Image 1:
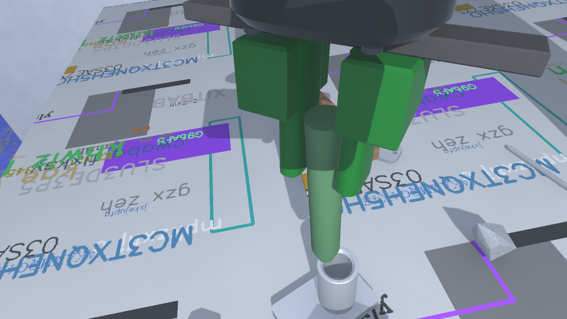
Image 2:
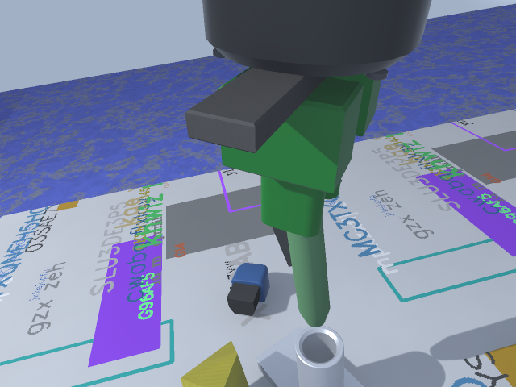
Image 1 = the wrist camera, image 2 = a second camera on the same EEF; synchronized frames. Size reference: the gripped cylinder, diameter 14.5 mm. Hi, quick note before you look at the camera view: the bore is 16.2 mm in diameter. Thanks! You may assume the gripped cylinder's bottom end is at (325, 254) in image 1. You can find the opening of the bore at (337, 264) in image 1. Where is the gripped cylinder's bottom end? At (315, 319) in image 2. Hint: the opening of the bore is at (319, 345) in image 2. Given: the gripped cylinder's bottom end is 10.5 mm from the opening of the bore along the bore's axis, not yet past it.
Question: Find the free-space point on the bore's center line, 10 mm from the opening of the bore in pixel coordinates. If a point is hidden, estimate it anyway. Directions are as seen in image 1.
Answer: (337, 254)

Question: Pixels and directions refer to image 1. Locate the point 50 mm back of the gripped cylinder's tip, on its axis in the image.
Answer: (325, 195)

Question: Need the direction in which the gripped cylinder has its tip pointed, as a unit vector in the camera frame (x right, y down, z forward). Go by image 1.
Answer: [0.09, 0.70, 0.71]

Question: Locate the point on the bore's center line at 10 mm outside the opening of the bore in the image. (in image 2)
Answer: (318, 331)

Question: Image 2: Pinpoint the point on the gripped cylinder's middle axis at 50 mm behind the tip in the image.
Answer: (305, 237)

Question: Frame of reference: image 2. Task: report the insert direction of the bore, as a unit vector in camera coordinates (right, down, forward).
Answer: [0.12, 0.84, 0.53]

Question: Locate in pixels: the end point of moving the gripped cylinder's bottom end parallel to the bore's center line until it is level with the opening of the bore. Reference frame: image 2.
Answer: (316, 333)

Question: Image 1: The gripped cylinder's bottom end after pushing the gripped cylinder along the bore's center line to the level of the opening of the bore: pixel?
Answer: (325, 264)

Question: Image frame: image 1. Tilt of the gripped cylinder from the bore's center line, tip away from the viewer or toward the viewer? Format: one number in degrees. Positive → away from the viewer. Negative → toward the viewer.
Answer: 2

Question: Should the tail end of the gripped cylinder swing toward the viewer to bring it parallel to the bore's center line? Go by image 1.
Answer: No

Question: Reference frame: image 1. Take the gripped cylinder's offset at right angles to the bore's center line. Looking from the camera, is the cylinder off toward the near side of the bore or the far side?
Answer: Near side

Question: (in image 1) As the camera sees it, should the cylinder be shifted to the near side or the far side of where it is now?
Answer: the far side

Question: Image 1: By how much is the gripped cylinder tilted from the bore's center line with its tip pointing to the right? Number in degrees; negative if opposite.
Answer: 0

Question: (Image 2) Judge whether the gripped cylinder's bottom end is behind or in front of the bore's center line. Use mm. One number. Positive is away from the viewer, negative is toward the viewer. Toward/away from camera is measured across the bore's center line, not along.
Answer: 6.5

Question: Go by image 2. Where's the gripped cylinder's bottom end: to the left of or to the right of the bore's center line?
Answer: Left

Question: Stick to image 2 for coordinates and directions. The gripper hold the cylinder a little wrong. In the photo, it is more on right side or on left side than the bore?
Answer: Left side
